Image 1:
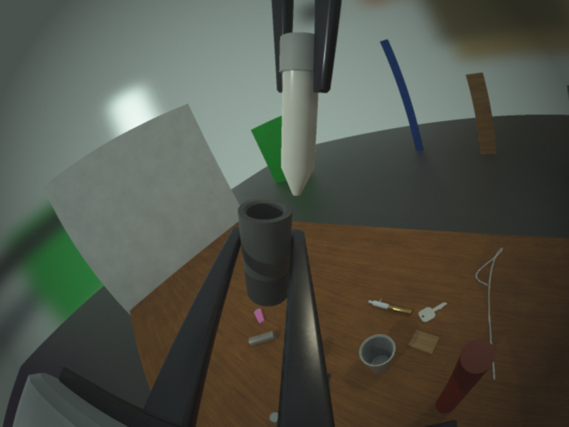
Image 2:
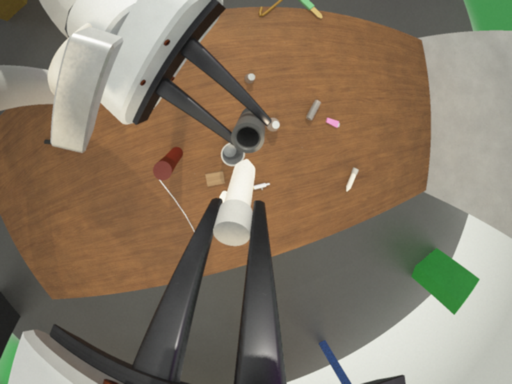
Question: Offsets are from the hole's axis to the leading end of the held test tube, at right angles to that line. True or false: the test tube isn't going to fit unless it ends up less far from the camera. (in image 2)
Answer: True
